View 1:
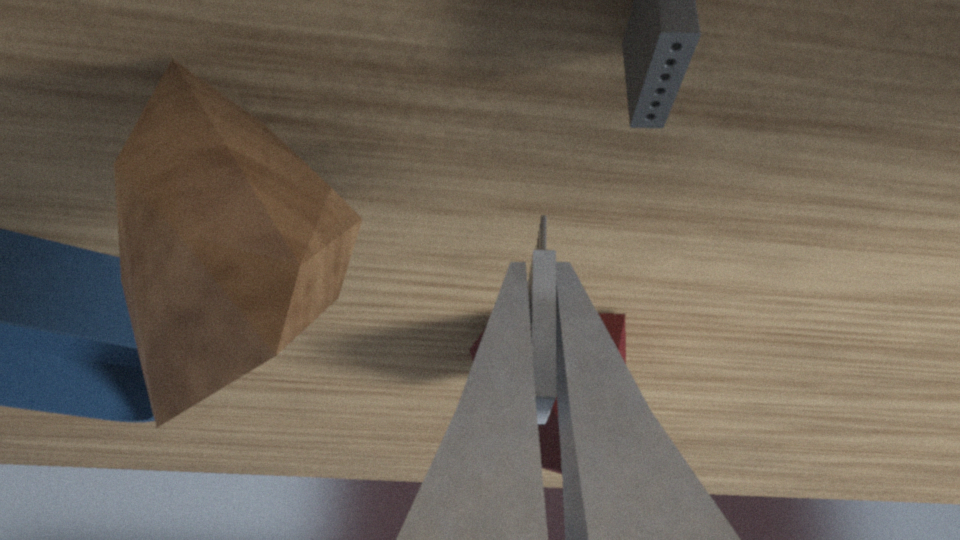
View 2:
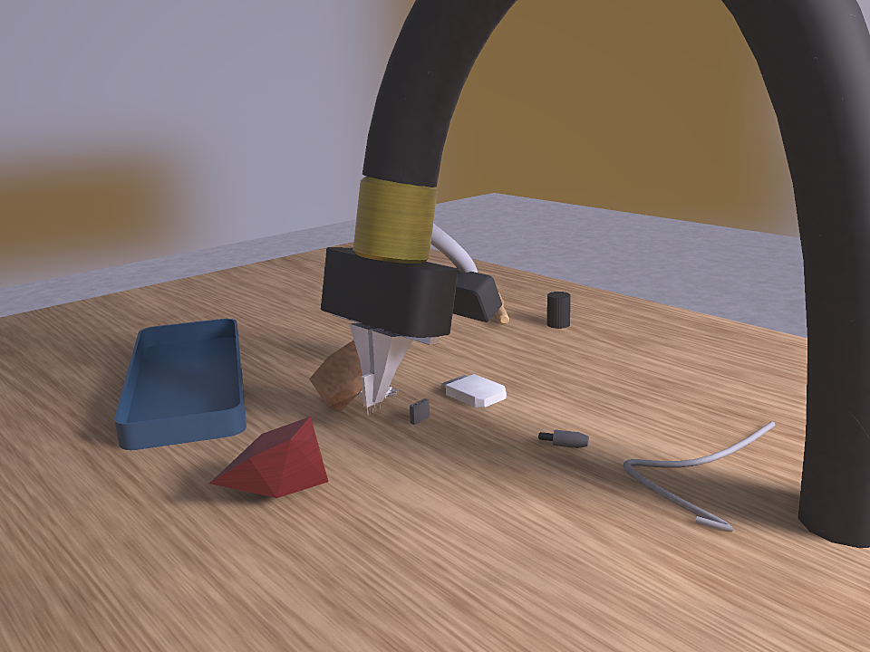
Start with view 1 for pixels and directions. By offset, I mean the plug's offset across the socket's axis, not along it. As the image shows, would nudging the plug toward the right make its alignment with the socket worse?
No
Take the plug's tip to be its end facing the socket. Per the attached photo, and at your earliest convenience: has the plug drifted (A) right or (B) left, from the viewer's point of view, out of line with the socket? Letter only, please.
B
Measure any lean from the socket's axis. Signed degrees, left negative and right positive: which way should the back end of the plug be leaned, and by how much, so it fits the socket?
+1.5°
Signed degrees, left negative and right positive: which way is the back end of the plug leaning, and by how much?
-1.5°
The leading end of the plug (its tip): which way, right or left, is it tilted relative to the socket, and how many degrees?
Right, 1.5°
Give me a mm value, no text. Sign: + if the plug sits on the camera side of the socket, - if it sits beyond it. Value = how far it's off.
-33
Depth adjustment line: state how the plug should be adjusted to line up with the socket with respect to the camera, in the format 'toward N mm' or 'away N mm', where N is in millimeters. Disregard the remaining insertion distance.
toward 33 mm
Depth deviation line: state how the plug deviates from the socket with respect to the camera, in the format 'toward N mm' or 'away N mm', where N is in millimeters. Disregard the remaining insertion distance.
away 33 mm
